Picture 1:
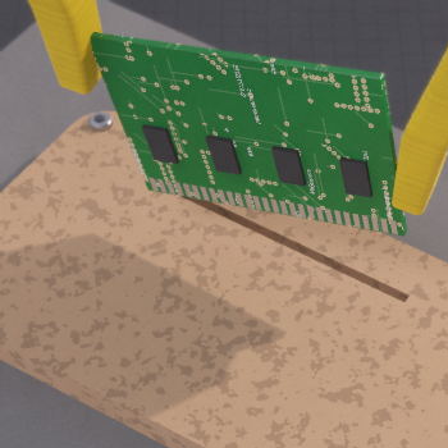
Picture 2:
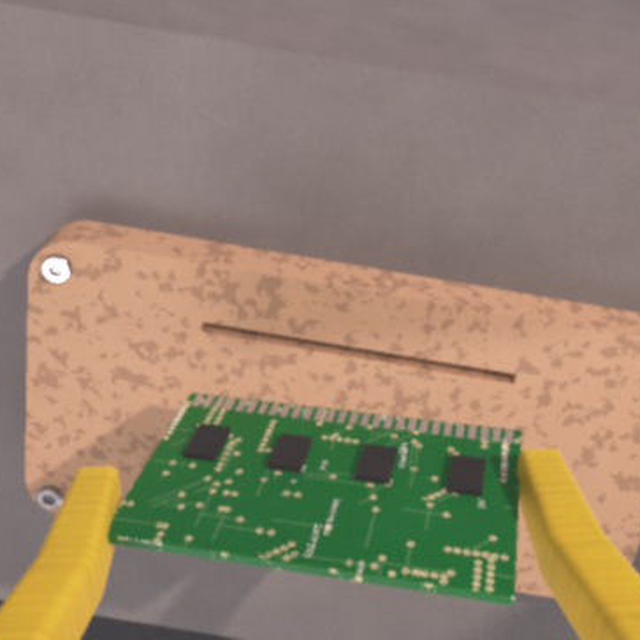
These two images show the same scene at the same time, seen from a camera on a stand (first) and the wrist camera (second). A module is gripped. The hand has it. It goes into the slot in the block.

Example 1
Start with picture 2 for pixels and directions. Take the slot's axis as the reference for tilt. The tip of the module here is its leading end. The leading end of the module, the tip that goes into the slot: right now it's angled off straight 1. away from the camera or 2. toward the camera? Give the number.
1
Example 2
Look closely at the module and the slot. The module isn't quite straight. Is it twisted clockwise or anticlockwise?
anticlockwise
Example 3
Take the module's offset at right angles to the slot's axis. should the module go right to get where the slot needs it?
yes
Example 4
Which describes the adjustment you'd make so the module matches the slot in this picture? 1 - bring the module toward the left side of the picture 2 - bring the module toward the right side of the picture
2
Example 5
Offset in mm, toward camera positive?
-4 mm
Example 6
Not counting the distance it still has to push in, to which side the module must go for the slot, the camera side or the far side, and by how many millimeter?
To the camera side, 4 mm.
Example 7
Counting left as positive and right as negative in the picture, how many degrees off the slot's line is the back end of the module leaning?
9°
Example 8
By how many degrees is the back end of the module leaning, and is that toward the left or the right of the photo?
9°, toward the left.
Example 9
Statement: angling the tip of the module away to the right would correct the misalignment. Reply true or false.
false
